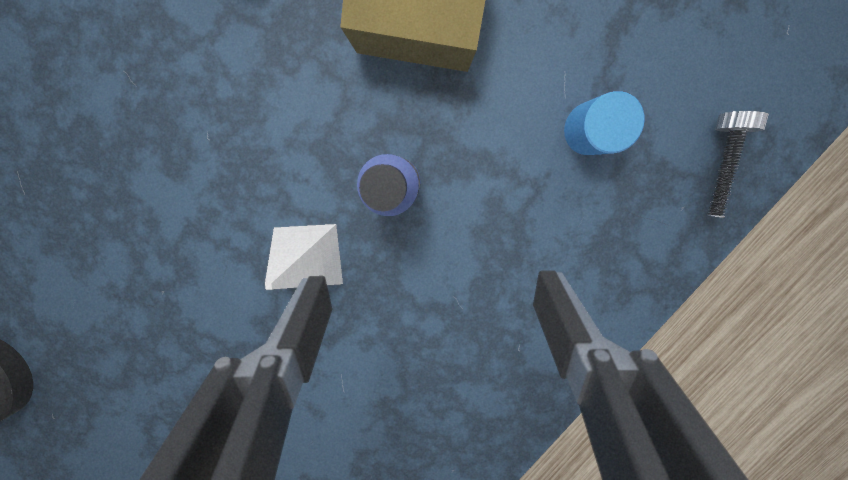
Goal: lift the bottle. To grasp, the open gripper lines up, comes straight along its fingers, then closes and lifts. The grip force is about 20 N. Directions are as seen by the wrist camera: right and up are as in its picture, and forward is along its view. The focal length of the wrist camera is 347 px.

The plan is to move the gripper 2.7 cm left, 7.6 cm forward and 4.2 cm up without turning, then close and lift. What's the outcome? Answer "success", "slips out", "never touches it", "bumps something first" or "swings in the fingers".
slips out
